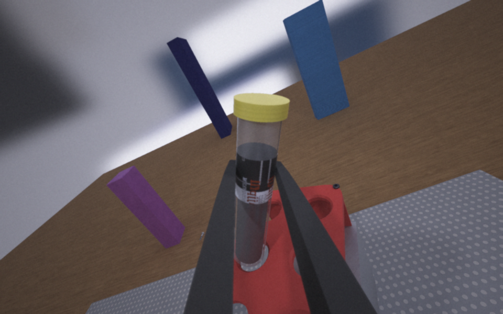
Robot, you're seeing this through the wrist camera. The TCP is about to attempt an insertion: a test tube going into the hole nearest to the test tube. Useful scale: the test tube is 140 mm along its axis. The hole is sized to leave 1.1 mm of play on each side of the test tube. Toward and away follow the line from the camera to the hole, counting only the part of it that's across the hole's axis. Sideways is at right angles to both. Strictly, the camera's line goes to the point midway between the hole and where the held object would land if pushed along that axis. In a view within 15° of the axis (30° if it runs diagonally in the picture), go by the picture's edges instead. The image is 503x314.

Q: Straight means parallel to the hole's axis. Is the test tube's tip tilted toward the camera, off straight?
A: No.
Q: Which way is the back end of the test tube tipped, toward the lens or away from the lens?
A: Toward the lens
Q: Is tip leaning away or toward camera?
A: away
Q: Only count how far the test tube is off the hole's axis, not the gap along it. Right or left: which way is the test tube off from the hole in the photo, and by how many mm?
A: Left, 2 mm
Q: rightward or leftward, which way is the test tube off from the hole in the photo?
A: leftward
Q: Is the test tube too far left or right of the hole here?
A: left
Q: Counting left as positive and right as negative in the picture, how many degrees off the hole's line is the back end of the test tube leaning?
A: -24°
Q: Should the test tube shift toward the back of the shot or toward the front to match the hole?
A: Toward the back
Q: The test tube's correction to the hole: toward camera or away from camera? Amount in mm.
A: Away from camera, 2 mm.
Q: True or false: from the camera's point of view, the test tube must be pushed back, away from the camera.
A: True
